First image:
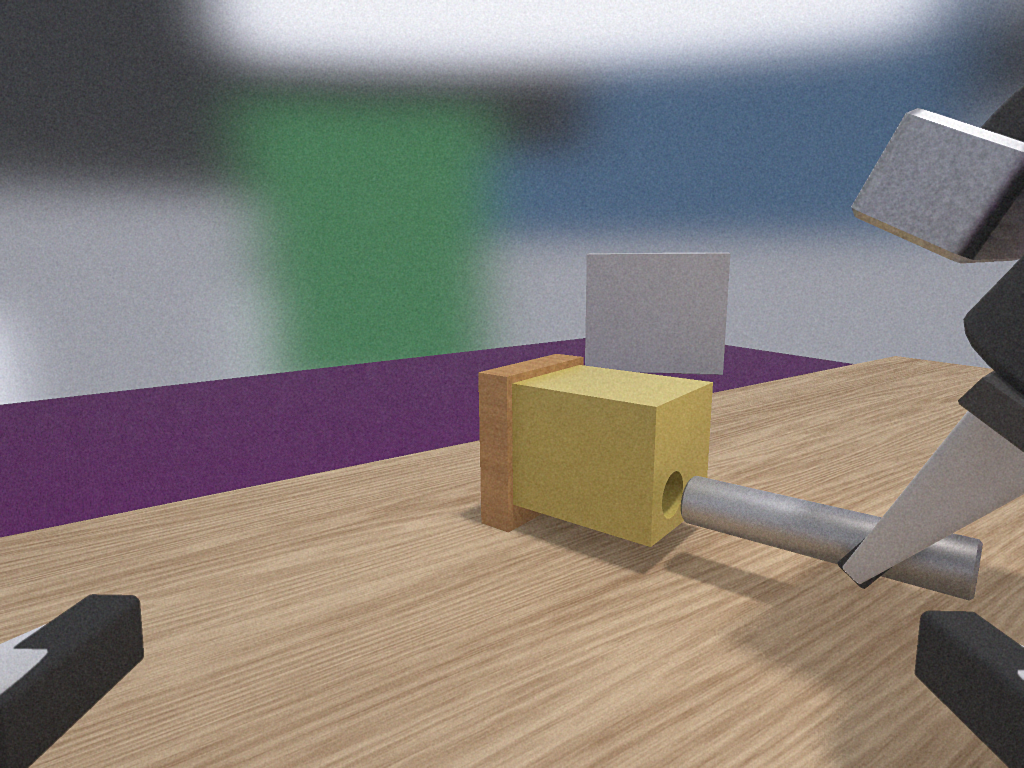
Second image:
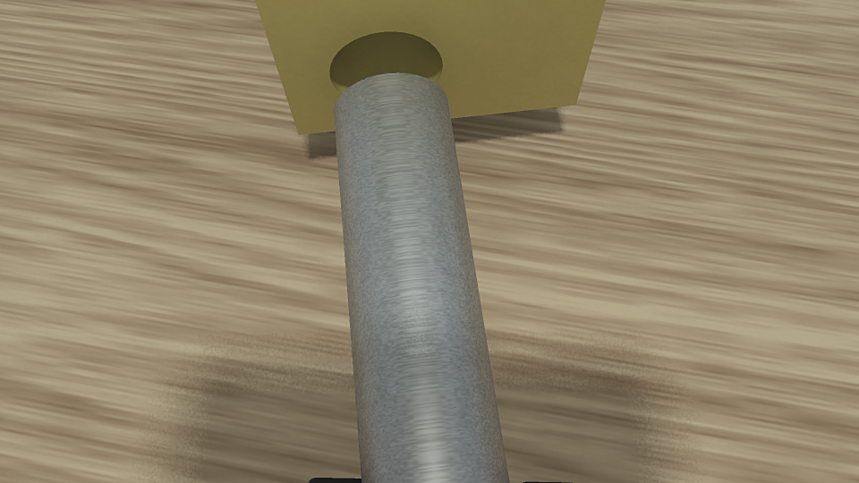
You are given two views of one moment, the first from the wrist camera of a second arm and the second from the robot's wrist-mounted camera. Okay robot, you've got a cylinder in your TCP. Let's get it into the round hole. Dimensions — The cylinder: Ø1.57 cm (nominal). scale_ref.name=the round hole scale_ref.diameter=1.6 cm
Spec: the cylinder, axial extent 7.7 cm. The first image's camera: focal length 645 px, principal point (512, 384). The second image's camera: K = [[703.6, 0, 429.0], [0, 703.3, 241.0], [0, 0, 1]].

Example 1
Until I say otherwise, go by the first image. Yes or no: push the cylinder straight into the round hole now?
Yes. It's lined up and straight, so guide it straight in.
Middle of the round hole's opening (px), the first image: (672, 494)
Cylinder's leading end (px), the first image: (689, 498)
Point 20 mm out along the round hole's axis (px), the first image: (732, 509)
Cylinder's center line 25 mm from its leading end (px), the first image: (768, 518)
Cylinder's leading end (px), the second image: (390, 105)
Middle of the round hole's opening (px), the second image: (386, 71)
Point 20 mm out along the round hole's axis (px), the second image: (401, 194)
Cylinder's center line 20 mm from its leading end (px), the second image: (406, 235)
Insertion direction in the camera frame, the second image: [-0.12, -0.90, 0.43]
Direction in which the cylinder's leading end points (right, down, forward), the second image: [-0.12, -0.90, 0.43]
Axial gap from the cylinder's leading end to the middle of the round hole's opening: 5.9 mm
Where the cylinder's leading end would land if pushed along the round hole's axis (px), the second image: (386, 71)
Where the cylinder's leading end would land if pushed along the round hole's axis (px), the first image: (672, 494)
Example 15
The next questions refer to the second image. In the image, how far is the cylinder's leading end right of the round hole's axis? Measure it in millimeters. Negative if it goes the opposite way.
0.0
